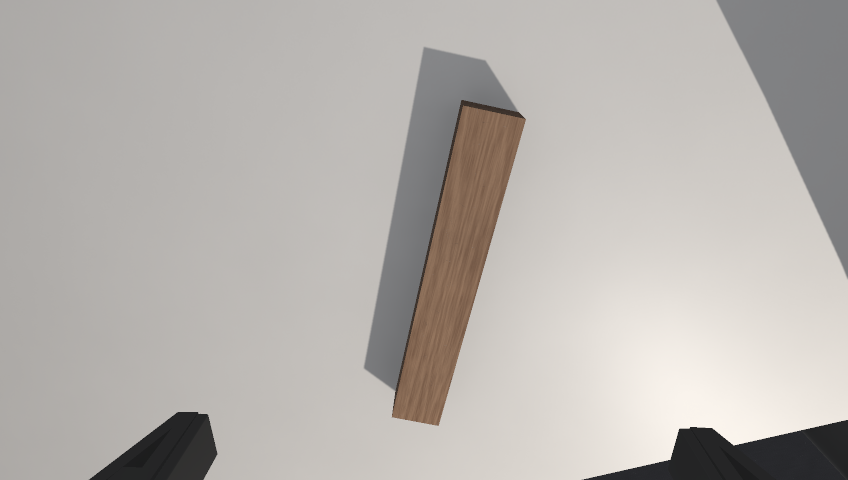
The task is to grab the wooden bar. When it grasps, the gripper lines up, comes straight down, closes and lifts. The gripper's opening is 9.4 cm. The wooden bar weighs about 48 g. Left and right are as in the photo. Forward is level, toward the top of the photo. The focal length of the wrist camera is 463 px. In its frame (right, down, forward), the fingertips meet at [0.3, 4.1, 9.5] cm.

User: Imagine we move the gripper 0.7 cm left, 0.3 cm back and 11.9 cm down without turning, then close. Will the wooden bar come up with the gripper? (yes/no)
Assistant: yes

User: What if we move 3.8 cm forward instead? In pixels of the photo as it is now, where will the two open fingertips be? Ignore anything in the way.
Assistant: [175, 269] and [720, 279]

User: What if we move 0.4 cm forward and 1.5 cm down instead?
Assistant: [239, 369] and [646, 380]

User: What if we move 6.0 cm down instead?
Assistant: [297, 291] and [587, 297]

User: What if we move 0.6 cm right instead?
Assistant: [243, 434] and [703, 449]

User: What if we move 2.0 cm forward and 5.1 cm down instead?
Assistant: [281, 245] and [606, 250]

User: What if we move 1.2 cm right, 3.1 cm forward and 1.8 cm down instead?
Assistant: [283, 264] and [724, 272]
